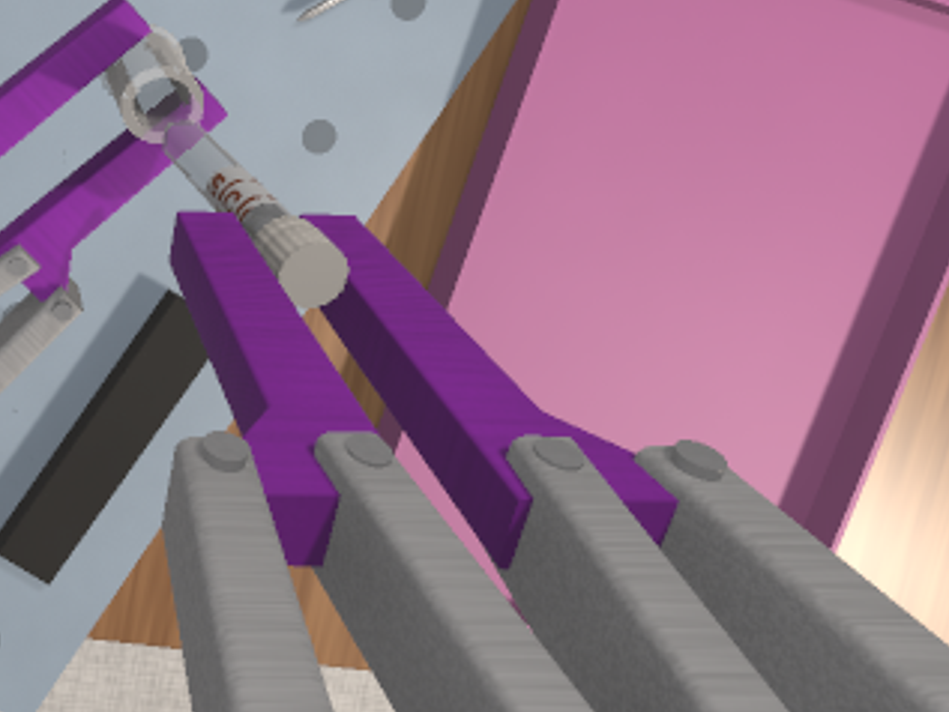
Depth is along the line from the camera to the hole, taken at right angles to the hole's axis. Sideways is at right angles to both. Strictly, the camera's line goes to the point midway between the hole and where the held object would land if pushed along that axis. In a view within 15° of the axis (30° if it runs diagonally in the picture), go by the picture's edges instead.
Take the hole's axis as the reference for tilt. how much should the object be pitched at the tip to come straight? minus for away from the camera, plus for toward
-5.0°
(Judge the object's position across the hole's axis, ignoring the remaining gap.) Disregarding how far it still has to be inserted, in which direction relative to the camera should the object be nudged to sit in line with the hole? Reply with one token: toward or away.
toward
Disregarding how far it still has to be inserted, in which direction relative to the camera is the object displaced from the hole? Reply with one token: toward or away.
away
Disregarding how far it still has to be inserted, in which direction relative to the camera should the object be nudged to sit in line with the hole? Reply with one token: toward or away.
toward
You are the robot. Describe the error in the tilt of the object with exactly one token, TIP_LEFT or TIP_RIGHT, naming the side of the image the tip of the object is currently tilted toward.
TIP_LEFT
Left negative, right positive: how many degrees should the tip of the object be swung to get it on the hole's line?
7.5°
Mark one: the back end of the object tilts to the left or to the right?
right
